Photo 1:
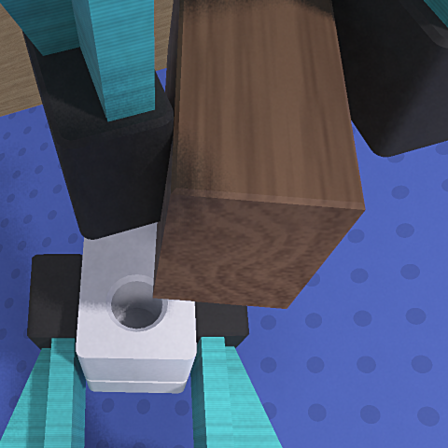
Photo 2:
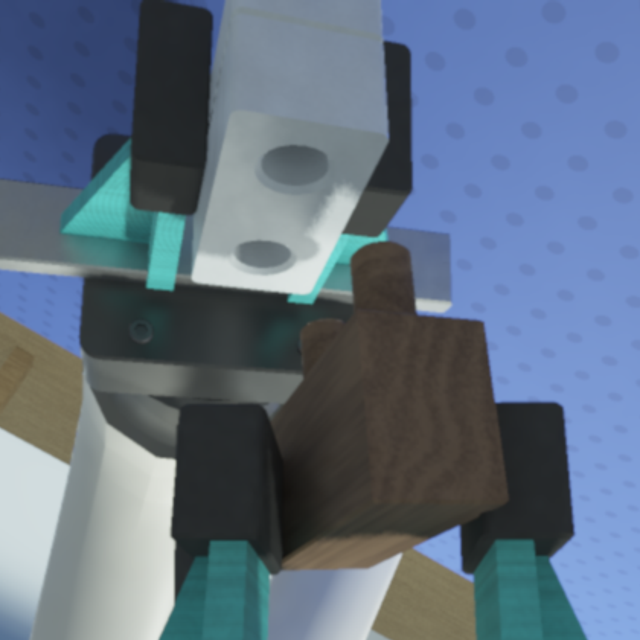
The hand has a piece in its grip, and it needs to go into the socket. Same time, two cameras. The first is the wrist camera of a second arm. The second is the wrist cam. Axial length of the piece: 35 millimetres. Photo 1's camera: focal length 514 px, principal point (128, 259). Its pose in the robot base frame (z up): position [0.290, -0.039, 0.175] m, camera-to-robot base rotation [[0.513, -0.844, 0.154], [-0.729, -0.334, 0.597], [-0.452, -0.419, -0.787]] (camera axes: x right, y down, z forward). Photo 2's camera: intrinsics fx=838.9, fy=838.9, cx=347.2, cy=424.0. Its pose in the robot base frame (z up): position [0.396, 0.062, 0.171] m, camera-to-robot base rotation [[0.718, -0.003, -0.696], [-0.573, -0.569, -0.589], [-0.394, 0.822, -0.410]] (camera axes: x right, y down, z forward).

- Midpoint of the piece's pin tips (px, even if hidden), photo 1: (203, 214)
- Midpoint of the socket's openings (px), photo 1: (137, 244)
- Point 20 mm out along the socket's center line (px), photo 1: (137, 175)
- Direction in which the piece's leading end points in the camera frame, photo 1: [-0.03, 0.46, 0.89]
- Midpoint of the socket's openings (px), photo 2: (277, 218)
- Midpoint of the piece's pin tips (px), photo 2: (350, 294)
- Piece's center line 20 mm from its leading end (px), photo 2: (361, 430)
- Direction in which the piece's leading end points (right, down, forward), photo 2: [-0.07, -0.95, 0.31]
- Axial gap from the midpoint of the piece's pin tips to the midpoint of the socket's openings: 10 mm
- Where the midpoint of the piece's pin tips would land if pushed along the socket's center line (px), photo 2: (348, 229)
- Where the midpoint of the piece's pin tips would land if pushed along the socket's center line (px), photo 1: (196, 246)

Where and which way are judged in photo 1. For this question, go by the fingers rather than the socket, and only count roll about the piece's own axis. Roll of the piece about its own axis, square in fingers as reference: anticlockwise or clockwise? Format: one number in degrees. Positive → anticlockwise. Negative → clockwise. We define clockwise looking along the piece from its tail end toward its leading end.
-20.9

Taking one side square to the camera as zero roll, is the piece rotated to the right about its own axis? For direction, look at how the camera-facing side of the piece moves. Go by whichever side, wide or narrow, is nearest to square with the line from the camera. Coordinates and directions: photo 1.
Yes

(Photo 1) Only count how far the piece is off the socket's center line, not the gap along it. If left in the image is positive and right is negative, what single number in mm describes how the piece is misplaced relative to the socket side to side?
-10 mm

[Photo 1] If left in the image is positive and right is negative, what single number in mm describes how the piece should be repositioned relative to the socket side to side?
+10 mm

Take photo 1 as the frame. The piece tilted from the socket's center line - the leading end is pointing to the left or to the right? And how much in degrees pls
2.5° left

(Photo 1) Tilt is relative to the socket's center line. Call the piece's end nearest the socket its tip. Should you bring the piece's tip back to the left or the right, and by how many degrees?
The right, 2.5°

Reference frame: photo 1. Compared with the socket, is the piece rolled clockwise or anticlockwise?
Clockwise
